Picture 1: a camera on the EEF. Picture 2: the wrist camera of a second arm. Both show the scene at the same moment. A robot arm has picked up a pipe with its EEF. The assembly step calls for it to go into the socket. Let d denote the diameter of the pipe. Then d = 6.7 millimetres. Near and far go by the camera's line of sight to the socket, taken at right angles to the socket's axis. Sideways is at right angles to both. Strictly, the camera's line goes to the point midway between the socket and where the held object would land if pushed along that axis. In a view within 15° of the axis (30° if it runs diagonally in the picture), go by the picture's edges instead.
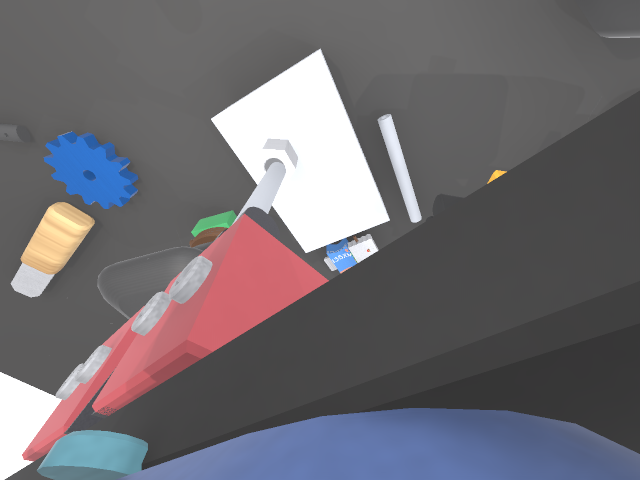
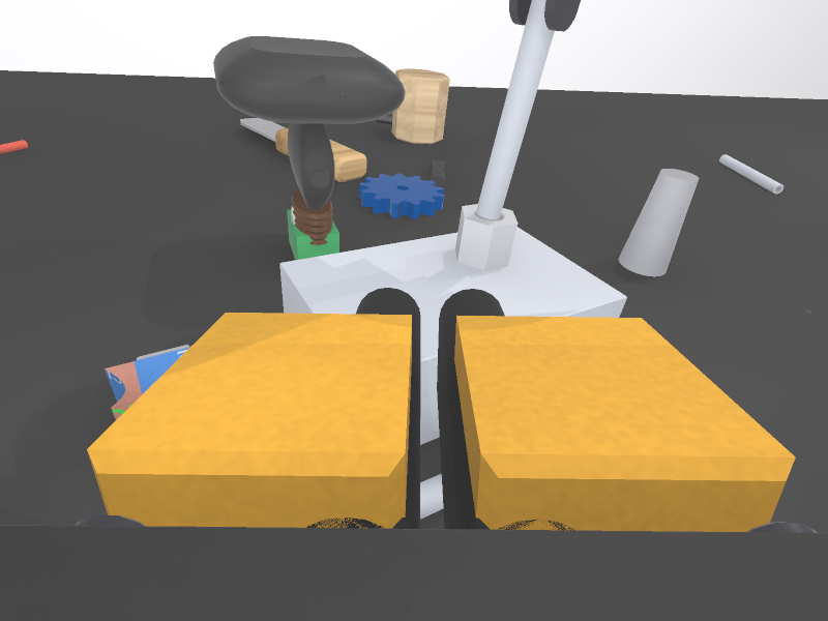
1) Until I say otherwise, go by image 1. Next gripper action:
Tilt the pipe's tail end 3° to the right and 4° further from the camera, pivoting on its tip. Shift the pipe 1 mm to the left. Then guide it straight in.
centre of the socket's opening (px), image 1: [274, 168]
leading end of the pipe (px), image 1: [277, 170]
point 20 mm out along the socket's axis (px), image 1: [265, 190]
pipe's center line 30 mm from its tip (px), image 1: [261, 200]
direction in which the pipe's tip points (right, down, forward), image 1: [0.03, -0.54, 0.84]
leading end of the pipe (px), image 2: [487, 214]
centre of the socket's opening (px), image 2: [489, 214]
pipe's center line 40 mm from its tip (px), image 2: [533, 52]
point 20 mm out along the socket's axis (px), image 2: [503, 141]
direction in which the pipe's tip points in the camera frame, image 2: [-0.19, 0.81, 0.55]
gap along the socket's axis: 0 mm
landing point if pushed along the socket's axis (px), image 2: [487, 216]
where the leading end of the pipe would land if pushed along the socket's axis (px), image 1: [277, 169]
